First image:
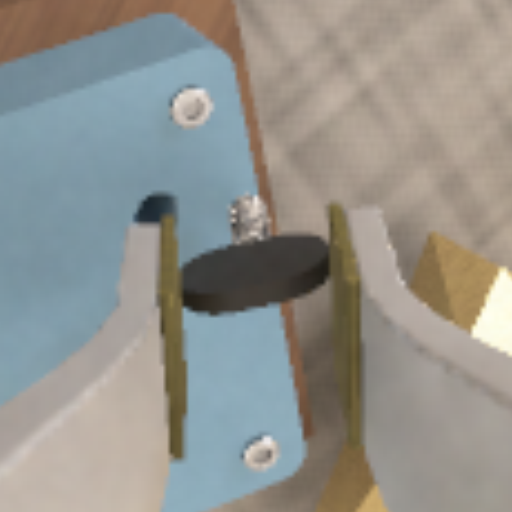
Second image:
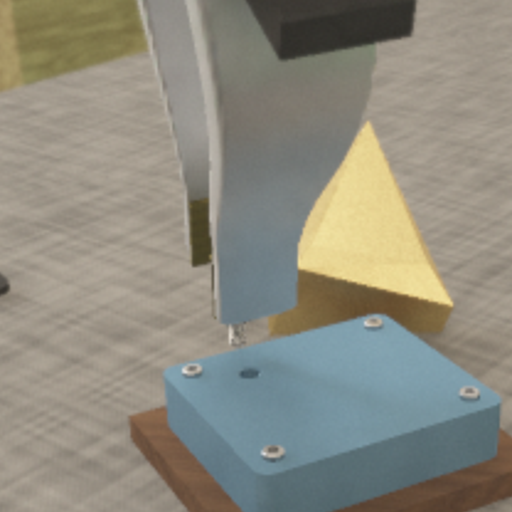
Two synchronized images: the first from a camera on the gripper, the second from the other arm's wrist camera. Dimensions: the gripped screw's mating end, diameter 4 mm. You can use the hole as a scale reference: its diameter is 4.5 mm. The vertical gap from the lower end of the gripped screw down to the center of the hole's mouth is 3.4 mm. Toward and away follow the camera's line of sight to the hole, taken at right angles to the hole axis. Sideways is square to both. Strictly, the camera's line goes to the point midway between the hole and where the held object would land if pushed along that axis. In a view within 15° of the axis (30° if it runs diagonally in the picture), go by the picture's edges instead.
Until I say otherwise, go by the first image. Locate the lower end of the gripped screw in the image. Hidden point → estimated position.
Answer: (248, 211)
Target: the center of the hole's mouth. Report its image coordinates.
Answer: (158, 214)
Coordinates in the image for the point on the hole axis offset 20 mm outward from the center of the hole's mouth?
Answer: (235, 301)
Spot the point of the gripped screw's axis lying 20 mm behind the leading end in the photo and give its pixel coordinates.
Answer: (256, 295)
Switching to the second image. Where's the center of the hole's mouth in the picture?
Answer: (249, 372)
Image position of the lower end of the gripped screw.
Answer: (237, 340)
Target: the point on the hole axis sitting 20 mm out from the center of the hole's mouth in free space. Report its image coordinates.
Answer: (245, 283)
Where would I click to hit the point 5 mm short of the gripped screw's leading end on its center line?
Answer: (237, 324)
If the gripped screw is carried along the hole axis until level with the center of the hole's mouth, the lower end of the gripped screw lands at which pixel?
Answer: (238, 355)
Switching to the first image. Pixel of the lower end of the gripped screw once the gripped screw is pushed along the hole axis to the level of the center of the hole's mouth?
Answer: (235, 198)
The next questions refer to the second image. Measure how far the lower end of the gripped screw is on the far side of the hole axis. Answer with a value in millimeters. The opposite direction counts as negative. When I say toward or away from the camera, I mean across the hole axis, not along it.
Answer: +8.2
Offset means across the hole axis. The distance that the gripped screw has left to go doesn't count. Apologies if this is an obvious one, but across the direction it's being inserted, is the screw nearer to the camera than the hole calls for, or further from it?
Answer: further
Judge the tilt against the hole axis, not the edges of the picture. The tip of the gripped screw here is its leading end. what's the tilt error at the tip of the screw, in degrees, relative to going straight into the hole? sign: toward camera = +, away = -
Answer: -22°
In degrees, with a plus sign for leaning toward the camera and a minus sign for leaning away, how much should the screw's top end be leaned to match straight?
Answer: -22°
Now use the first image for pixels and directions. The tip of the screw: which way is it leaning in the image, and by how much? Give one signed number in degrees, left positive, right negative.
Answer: -15°
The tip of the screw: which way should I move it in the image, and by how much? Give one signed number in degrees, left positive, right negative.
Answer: 15°
